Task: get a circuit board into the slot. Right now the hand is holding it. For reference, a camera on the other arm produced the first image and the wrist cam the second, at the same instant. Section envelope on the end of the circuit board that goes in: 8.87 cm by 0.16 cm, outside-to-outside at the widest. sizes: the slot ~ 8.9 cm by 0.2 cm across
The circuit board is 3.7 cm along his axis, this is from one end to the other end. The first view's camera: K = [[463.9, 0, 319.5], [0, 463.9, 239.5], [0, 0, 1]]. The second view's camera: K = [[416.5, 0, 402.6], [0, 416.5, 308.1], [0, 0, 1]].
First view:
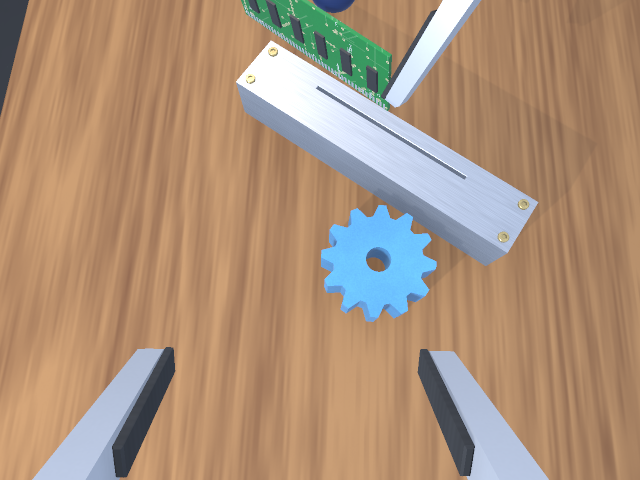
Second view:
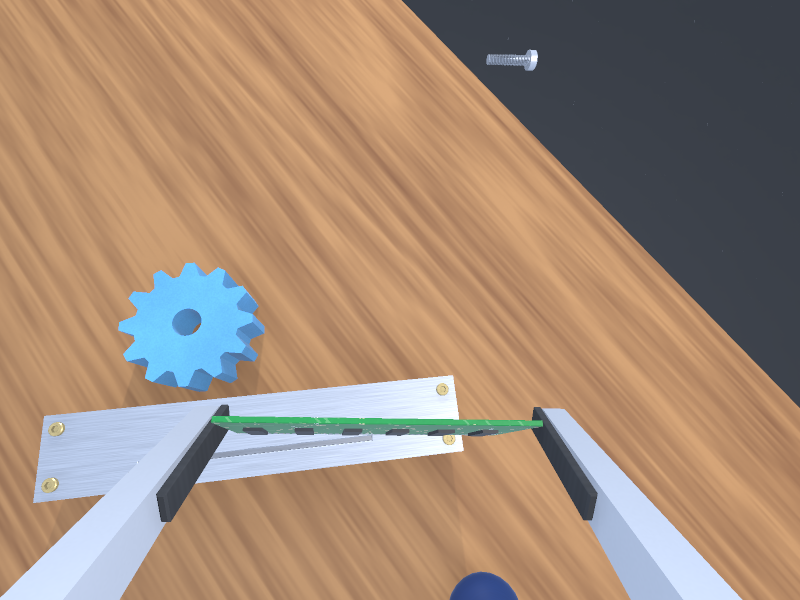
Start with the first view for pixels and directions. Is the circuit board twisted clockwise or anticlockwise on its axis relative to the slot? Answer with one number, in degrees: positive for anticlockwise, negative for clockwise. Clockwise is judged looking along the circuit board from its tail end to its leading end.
-6
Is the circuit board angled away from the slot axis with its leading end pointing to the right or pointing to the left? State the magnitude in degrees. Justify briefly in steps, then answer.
Leading end at (314, 59)
30 mm back along its center line: (304, 11)
If it were straight, that would be at (313, 11)
The difference has a component of 8.9 px to the left
At about 2.46 px/mm, that's 8.9 / 2.46 = 3.6 mm
Its tail end leans asin(3.6 / 30) = 7° that way, so its leading end points to the right
So: 7 degrees right
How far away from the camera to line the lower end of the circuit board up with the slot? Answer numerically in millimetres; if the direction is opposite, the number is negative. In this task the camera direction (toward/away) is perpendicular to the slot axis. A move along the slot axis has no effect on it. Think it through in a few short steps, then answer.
The first view: leading end at (314, 59), slot at (389, 131)
The second view: leading end at (372, 432), slot at (258, 450)
Let g be the gap along the axis, d the offset away from the first view's camera, and s the offset to the right in the first view
s ≈ -40.5 mm
In the first view it looks 22.5 mm out along the axis: 0.49 g + 0.86 d + 0.15 s = 22.5
In the second view it looks 0.3 mm across the axis (down is positive): 0.91 d + 0.41 s = 0.3
Solving: g = 25.7 mm, d = 18.6 mm
So: -18.6
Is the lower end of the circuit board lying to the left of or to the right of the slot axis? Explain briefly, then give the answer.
Leading end at (314, 59), slot at (389, 131)
Gap along the axis ≈ 25.2 mm
Pushed straight in, it lands at (314, 90)
Its miss has a component of 79.1 px to the left
Scale that way ≈ 1.95 px/mm
Offset = 79.1 / 1.95 = 40.6 mm
So: Left
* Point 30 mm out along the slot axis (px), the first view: (399, 98)
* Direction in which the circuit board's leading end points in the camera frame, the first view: [0.12, 0.27, 0.96]
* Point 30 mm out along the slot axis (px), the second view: (235, 454)
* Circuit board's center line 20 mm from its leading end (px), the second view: (380, 427)
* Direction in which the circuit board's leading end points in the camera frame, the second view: [-0.18, 0.35, 0.92]
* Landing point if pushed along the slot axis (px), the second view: (371, 432)
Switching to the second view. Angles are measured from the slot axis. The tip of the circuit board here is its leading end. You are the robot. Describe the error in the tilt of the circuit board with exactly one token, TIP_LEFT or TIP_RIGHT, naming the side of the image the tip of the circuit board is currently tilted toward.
TIP_LEFT
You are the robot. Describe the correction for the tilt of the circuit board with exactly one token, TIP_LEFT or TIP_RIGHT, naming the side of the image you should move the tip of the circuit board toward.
TIP_RIGHT
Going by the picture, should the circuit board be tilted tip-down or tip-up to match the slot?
tip-up
